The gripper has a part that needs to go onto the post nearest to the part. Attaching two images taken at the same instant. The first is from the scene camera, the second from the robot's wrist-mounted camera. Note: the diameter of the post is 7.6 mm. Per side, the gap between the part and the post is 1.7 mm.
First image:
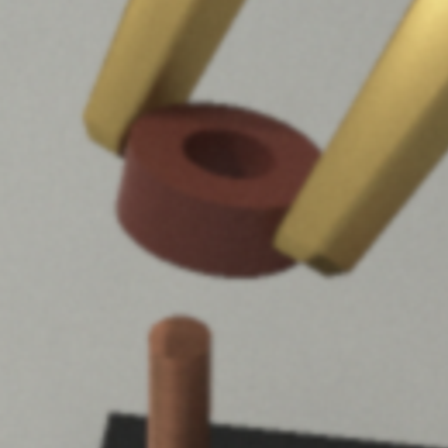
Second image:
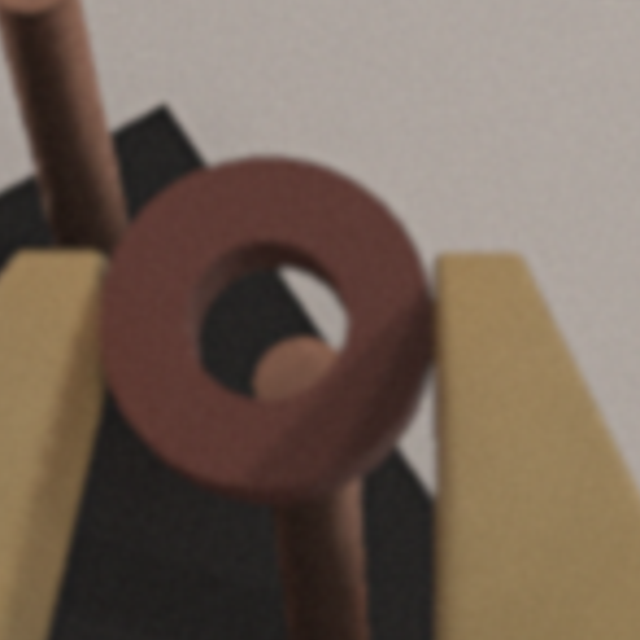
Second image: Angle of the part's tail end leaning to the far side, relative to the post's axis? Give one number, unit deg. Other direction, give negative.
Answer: -15

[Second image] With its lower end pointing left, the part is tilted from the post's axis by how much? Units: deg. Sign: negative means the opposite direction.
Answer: -2

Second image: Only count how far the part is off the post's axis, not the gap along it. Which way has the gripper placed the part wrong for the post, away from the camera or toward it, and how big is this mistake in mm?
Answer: Toward the camera, 3.9 mm.

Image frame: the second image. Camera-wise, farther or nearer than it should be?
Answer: Nearer
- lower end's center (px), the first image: (213, 225)
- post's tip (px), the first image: (180, 337)
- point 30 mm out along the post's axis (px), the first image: (181, 142)
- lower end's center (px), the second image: (274, 343)
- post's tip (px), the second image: (303, 382)
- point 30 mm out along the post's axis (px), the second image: (286, 199)
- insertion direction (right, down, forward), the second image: [0.00, 0.44, 0.90]
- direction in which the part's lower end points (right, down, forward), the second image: [0.01, 0.19, 0.98]
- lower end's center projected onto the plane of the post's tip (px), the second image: (284, 430)
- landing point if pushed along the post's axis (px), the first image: (211, 325)

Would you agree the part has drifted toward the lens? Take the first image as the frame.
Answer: No

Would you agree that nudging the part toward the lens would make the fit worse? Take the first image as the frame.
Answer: No
